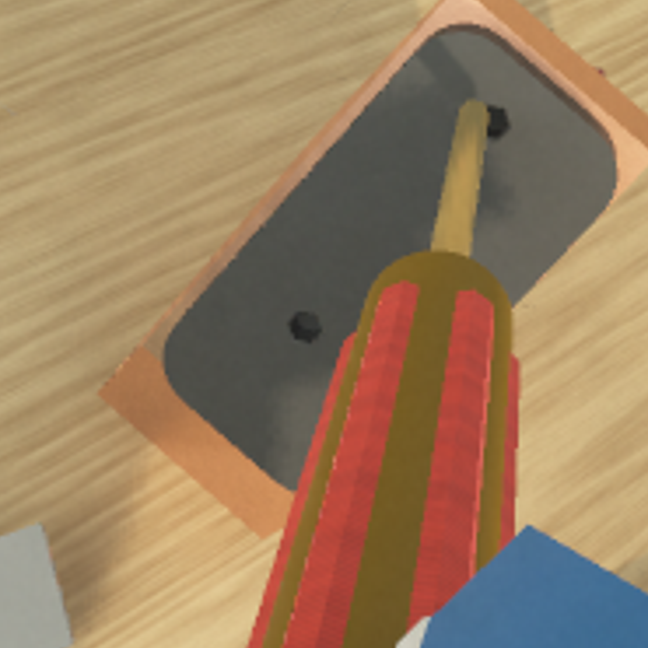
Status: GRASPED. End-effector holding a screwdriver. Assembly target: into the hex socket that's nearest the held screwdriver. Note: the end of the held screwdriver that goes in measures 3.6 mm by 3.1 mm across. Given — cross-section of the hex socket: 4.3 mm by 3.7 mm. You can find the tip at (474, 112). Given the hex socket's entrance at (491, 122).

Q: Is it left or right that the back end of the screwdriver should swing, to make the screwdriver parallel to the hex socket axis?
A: Left
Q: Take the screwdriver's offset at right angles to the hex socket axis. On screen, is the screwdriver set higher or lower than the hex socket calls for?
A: higher
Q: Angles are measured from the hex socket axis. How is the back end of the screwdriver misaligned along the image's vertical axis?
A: Tilted down
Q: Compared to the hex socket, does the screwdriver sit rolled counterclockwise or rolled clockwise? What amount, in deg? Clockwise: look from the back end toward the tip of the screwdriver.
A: Unclear from this view: probably between 12 degrees clockwise and 17 degrees counterclockwise. A closer look or another angle would help.
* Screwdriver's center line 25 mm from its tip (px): (462, 180)
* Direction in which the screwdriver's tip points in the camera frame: [0.10, -0.18, 0.98]
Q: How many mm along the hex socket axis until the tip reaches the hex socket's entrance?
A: Hard to tell from nearly end-on: about 0 to 9 mm. A side view would help.
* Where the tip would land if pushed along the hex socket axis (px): (476, 106)
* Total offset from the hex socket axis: 2.6 mm
